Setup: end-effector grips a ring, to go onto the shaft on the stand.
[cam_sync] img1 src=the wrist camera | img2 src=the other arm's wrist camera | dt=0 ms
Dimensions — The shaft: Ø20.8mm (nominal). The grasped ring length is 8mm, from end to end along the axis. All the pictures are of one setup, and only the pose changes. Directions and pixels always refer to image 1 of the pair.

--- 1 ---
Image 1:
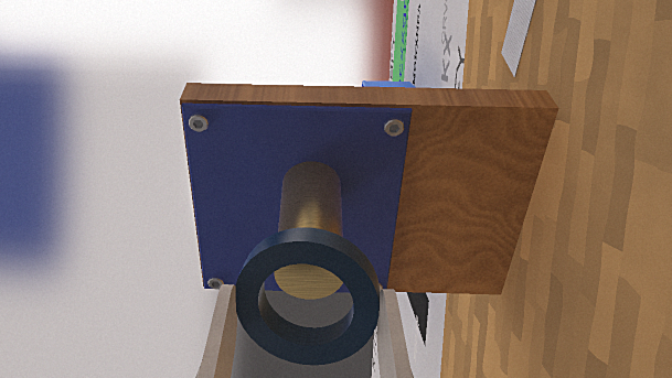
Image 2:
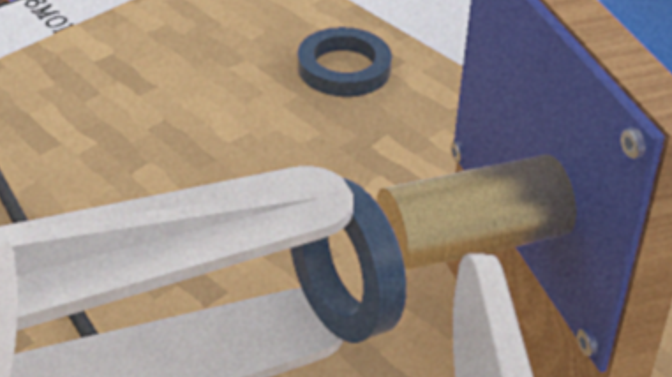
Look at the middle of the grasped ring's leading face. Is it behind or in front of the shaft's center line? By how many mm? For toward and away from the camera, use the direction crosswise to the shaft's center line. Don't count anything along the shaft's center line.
6 mm in front

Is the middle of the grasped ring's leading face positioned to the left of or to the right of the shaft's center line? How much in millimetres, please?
0 mm

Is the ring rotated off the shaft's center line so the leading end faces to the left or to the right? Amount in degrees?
6.8 degrees right
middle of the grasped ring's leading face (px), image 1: x=309, y=289
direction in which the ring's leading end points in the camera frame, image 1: [0.15, -0.37, 0.92]

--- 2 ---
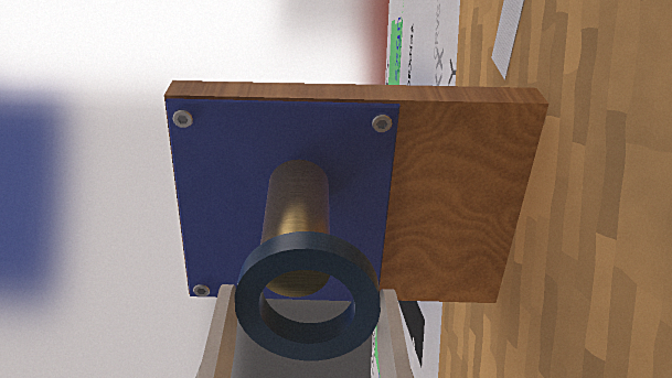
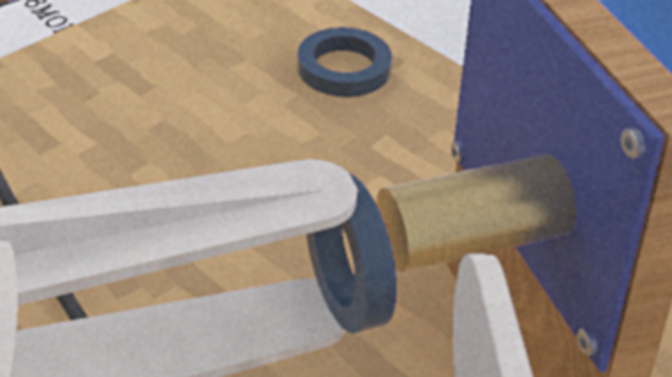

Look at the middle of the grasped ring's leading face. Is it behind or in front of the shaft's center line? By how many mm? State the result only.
0 mm

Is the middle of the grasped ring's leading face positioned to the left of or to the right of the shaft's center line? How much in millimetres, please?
4 mm right

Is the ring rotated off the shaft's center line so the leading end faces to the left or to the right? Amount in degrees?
1.9 degrees right
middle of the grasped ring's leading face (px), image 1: x=308, y=288
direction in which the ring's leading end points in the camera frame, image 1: [0.06, -0.48, 0.88]

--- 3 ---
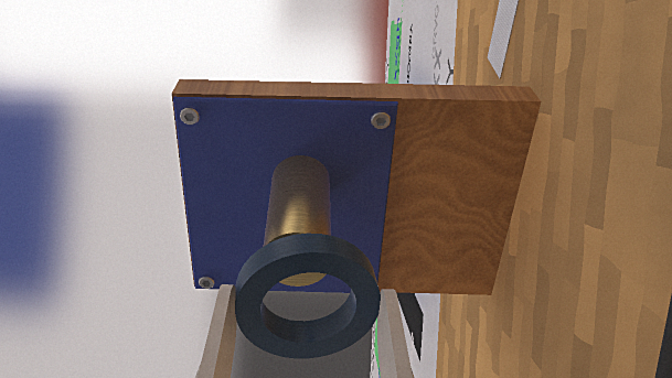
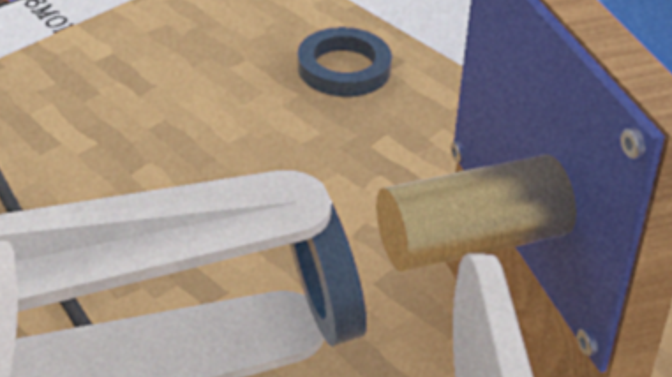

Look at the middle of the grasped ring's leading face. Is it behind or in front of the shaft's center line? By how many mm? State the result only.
3 mm in front

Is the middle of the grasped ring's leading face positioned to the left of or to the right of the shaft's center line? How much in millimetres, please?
3 mm right

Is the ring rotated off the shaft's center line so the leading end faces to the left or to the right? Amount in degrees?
6.4 degrees left
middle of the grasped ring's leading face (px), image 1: x=305, y=288
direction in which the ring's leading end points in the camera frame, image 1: [-0.08, -0.53, 0.85]

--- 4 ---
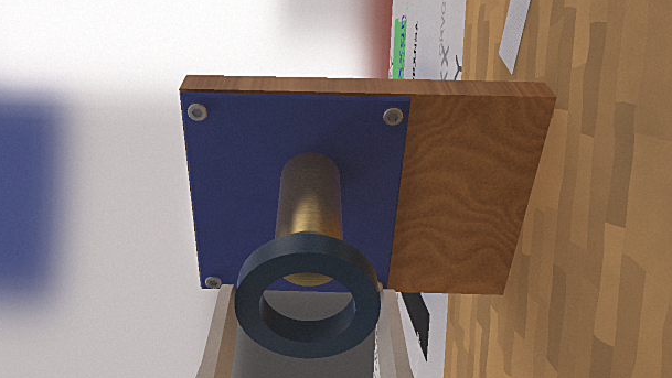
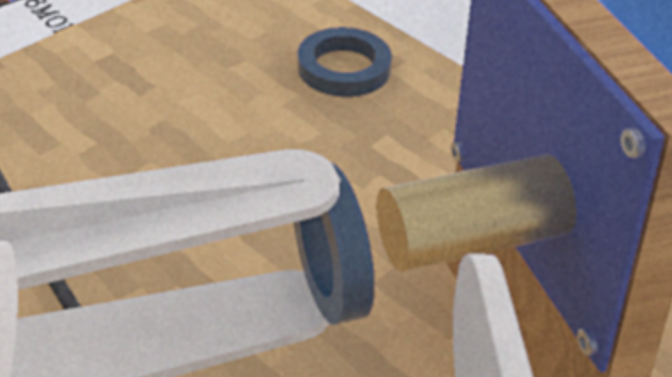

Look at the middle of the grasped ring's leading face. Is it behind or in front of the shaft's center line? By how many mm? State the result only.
0 mm

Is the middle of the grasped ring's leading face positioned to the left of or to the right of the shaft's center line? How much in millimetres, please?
0 mm

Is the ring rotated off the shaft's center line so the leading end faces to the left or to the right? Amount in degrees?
0.0 degrees
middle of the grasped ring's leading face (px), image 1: x=307, y=288
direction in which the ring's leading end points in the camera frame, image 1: [0.03, -0.53, 0.85]
